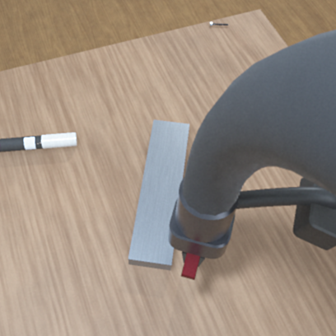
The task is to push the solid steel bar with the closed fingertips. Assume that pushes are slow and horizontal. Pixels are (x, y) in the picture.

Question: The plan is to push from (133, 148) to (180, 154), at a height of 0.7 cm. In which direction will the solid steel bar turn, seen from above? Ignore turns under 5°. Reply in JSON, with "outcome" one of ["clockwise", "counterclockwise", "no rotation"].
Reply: {"outcome": "clockwise"}
